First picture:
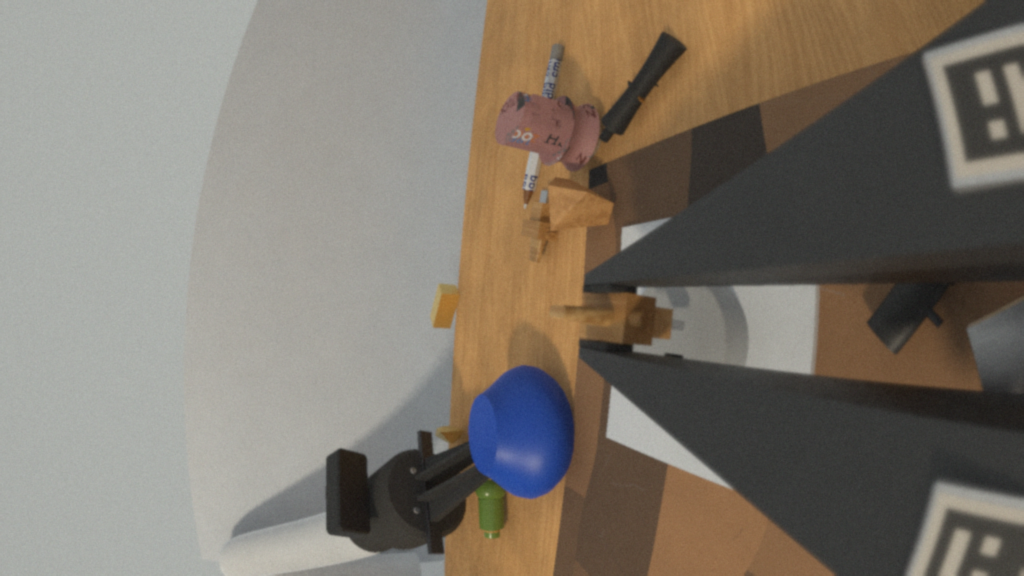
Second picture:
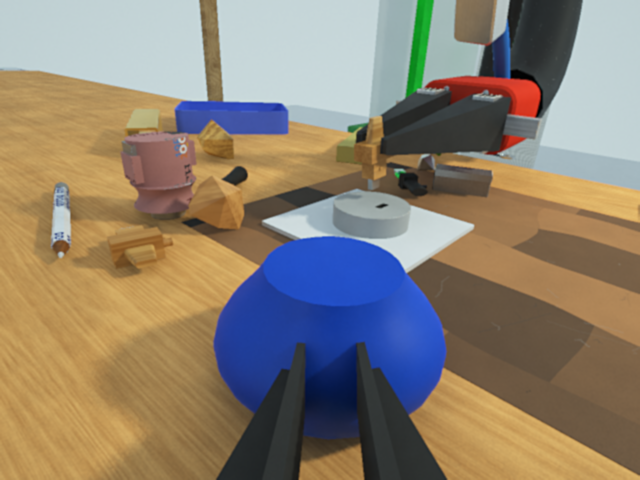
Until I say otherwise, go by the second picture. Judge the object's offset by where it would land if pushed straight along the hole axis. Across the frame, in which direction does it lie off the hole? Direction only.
left
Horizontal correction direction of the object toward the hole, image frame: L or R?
R
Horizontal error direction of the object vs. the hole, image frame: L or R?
L
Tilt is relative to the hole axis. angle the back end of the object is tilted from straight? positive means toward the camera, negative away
+1.6°
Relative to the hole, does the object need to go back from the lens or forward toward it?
Forward toward the lens, 13.0 mm.
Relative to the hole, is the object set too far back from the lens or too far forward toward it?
Too far back from the lens, 13.0 mm.
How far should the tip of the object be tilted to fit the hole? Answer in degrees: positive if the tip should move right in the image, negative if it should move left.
-4.1°
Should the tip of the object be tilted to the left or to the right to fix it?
The tip should be tilted to the left.
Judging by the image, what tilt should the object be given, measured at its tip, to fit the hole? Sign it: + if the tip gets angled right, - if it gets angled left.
-4.1°
